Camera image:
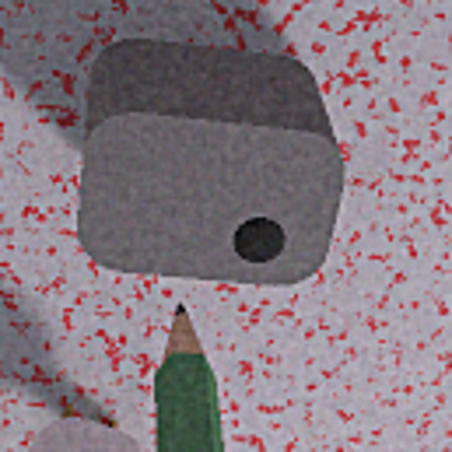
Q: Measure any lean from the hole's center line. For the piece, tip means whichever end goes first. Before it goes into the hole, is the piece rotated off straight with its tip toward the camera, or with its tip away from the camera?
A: It's rotated with its tip away from the camera.
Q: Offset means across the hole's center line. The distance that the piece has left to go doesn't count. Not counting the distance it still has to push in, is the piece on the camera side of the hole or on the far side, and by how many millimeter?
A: On the camera side, 10.1 mm.
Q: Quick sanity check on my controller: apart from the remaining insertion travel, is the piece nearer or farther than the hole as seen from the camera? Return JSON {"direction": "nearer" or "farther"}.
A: {"direction": "nearer"}
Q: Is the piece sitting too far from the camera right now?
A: No
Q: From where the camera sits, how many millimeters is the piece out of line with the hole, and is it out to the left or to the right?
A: 16.0 mm, to the left
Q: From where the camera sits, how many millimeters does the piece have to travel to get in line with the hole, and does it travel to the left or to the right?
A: 16.0 mm, to the right
